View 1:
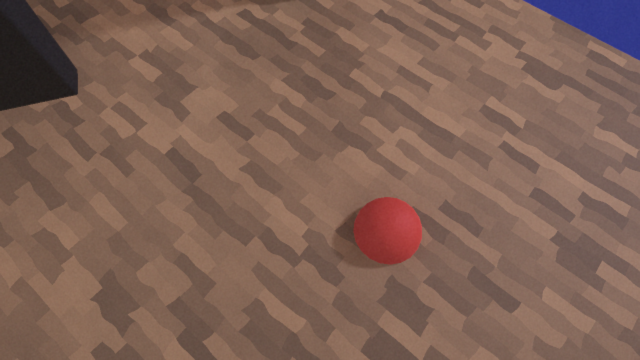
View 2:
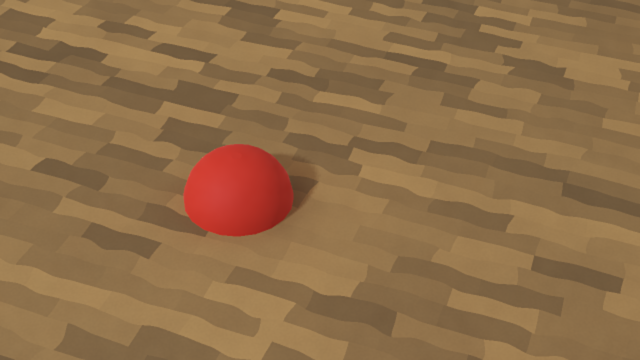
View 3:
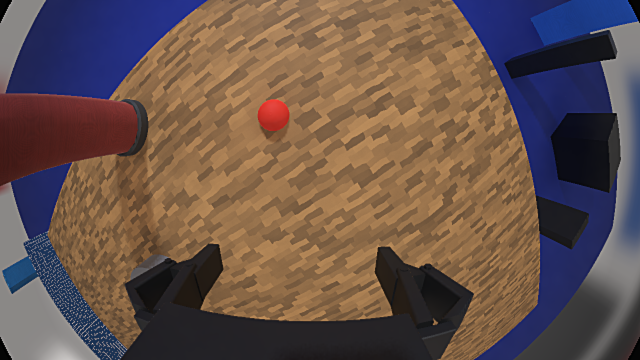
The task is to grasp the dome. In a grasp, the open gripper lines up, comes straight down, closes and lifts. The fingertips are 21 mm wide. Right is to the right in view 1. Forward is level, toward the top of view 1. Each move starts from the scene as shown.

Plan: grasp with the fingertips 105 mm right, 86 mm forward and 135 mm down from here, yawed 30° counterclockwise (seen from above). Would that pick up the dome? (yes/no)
no

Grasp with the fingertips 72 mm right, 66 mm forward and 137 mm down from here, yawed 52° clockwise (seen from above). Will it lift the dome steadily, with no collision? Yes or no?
No
